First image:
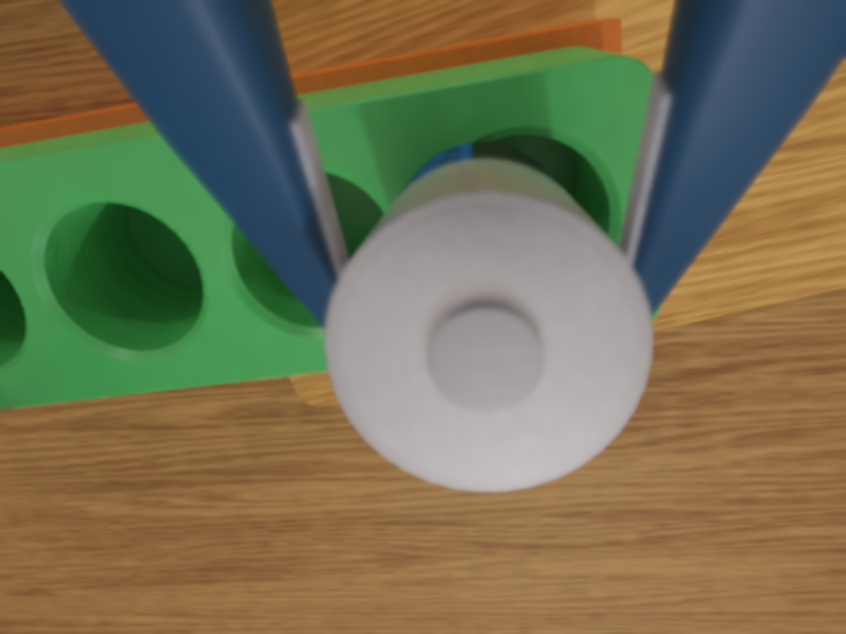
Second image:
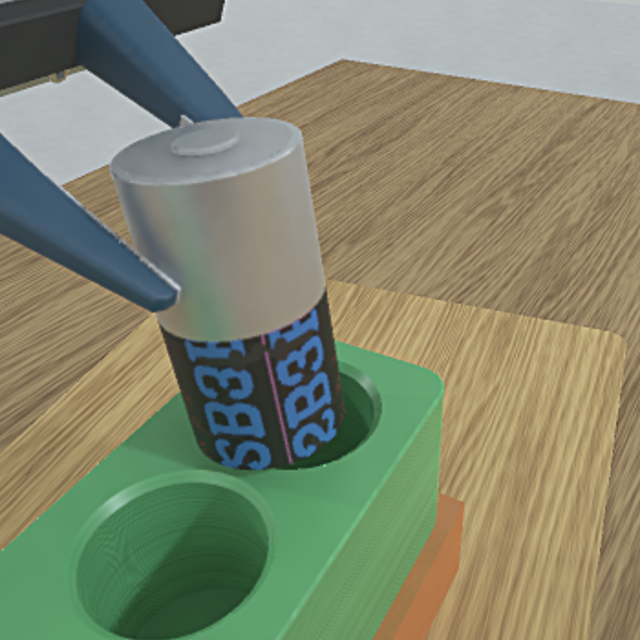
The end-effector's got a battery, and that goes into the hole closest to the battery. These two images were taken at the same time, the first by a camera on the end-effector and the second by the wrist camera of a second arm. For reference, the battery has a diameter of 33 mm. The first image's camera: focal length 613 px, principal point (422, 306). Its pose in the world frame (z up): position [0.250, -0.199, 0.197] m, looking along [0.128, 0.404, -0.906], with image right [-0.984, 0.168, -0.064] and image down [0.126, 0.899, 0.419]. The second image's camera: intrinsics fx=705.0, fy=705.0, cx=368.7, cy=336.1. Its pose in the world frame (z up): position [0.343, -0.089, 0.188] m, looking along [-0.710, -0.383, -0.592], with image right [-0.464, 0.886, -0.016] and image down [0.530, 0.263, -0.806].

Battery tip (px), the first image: (479, 229)
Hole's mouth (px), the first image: (521, 226)
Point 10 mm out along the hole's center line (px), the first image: (526, 243)
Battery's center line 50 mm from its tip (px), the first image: (483, 317)
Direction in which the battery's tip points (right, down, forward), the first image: [0.08, -0.33, 0.94]
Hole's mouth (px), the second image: (297, 407)
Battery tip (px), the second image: (270, 417)
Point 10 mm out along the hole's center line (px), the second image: (294, 373)
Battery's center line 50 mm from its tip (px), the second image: (220, 205)
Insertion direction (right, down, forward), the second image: [0.02, 0.81, 0.59]
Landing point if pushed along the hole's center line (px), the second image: (271, 427)
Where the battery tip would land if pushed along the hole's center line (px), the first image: (479, 224)
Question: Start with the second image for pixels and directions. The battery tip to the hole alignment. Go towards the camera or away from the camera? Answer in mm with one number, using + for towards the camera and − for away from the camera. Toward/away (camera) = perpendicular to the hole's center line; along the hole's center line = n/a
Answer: -5.5
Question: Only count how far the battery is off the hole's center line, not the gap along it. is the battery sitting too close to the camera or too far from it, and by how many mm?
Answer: too close to the camera, 5.5 mm
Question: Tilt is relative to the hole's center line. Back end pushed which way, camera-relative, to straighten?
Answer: Toward the camera.
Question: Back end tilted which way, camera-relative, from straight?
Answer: Away from the camera.
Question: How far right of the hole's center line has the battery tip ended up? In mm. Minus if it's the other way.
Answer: -6.2
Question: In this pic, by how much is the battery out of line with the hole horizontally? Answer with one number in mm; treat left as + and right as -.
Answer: +6.2 mm
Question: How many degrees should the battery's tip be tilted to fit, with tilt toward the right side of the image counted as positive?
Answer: -4°
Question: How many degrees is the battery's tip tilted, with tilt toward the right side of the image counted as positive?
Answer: 4°
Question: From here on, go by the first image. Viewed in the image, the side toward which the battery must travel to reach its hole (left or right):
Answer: Right
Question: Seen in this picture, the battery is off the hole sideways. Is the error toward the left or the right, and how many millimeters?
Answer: Toward the left, 8.1 mm
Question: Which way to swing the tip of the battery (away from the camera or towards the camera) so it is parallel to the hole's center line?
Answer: Towards
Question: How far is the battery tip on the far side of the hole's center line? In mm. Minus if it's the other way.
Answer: -2.0
